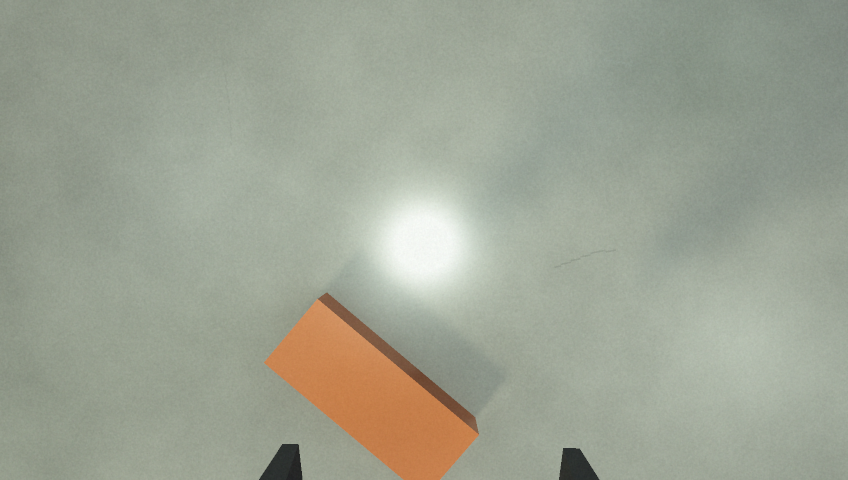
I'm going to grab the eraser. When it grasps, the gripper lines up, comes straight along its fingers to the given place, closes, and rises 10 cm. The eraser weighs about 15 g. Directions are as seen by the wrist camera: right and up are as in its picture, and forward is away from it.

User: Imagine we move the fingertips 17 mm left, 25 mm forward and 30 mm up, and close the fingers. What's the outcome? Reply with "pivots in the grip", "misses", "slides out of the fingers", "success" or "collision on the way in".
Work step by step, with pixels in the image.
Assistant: Open fingertips: (258, 312) and (471, 314)
Their height above the table: 17 mm
Way in: clear.
Between the pads: nothing. They close 2 mm short of it.
Answer: misses

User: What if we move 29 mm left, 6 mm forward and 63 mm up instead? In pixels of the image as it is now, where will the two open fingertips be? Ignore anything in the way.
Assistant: (184, 186) and (430, 188)

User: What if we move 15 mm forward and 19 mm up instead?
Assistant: (315, 364) and (545, 367)

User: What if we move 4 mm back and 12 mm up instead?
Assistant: (296, 415) and (565, 419)
